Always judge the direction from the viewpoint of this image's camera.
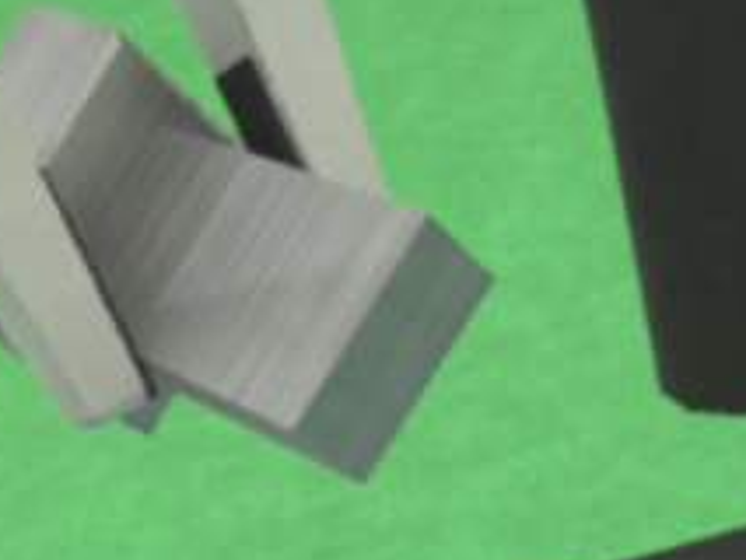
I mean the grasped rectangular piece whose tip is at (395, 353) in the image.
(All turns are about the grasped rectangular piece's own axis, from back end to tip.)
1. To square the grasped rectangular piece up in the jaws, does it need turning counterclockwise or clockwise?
Clockwise

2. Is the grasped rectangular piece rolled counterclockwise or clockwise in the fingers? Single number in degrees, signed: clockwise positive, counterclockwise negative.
-31.6
